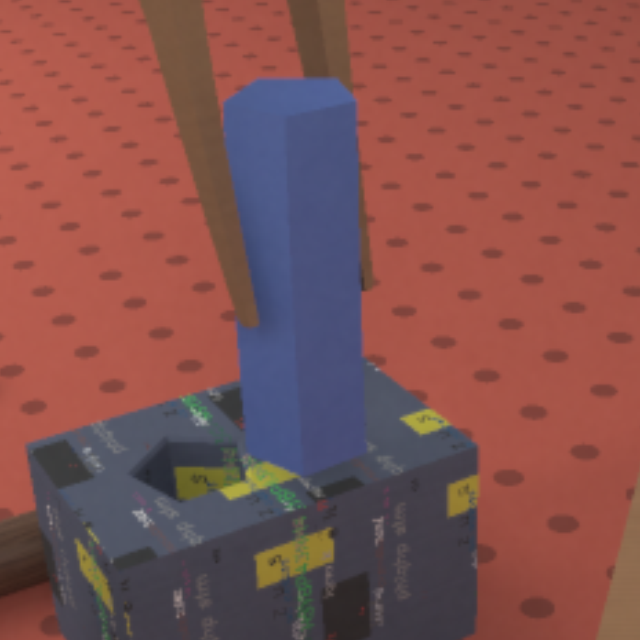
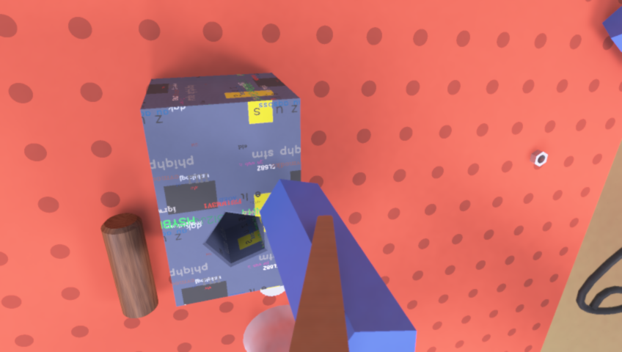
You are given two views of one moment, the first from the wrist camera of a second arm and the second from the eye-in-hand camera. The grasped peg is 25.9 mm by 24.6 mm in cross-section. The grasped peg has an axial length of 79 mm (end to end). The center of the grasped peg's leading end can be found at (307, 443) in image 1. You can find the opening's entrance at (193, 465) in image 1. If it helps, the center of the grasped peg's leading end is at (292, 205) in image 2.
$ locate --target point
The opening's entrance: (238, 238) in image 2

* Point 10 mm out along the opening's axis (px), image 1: (189, 427)
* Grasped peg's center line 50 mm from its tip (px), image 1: (296, 230)
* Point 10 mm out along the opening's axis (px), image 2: (241, 251)
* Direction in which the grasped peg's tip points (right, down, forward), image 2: [-0.28, -0.41, 0.87]
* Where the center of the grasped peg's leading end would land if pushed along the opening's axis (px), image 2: (286, 193)
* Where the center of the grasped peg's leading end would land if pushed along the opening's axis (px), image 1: (310, 485)
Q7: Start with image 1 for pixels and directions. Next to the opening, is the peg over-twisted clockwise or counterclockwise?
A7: counterclockwise
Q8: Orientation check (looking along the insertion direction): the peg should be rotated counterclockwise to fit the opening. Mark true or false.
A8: False
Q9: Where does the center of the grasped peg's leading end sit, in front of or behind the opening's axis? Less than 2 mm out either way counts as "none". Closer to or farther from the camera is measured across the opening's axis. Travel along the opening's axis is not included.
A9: In front
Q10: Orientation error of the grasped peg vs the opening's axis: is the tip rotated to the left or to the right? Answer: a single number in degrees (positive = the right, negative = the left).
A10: +1
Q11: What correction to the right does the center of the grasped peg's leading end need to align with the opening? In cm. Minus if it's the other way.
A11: -2.6
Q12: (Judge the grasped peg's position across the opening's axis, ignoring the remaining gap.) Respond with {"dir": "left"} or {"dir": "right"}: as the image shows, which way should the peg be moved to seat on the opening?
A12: {"dir": "left"}
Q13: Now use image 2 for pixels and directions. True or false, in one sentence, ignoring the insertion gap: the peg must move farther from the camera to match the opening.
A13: True, it must move farther from the camera.
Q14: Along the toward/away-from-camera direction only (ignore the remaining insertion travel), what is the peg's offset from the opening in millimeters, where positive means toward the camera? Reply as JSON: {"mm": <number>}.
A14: {"mm": 13}
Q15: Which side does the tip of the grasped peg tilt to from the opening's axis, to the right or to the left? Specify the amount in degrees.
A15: Right, 1°
